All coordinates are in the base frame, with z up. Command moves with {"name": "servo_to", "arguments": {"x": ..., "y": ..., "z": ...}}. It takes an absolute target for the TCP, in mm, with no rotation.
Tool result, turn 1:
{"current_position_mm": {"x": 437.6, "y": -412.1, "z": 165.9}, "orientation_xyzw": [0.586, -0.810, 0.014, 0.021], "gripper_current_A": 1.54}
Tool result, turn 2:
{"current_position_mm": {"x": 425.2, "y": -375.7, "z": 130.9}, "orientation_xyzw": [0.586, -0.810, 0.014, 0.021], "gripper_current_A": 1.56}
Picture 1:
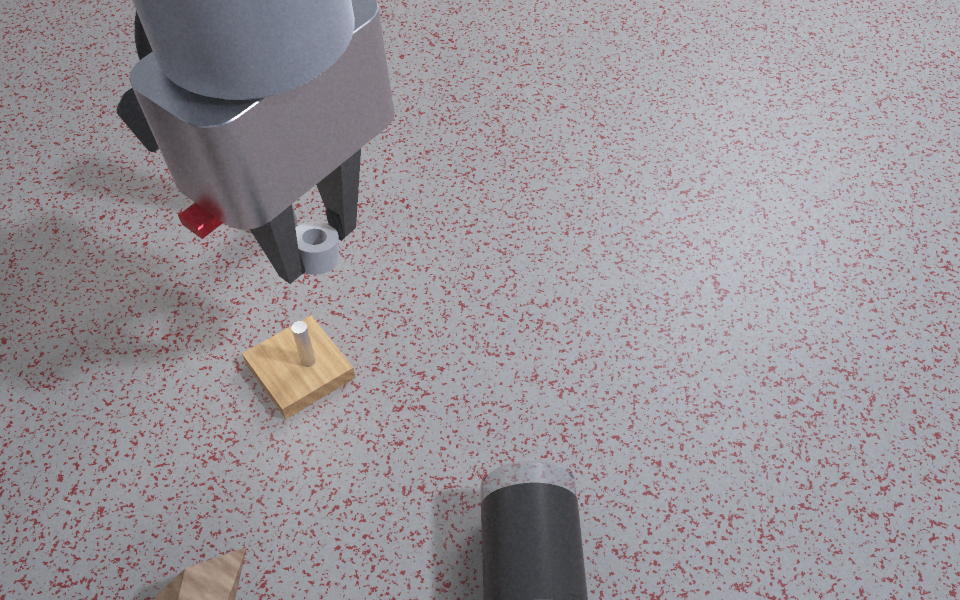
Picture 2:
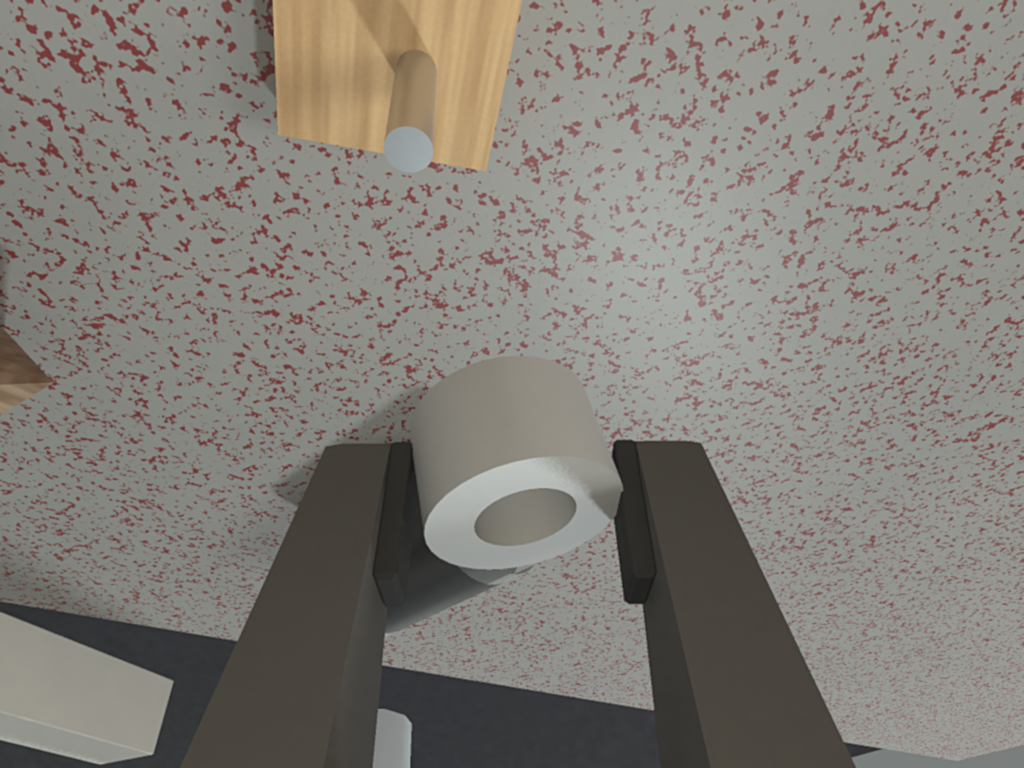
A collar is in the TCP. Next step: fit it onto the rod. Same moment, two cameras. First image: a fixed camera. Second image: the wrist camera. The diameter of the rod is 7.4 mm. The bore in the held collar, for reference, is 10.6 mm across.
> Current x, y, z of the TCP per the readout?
{"x": 425.2, "y": -375.7, "z": 130.9}
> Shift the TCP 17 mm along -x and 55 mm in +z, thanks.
{"name": "servo_to", "arguments": {"x": 408.2, "y": -375.7, "z": 185.9}}
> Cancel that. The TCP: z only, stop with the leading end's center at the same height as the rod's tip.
{"name": "servo_to", "arguments": {"x": 425.2, "y": -375.7, "z": 85.3}}
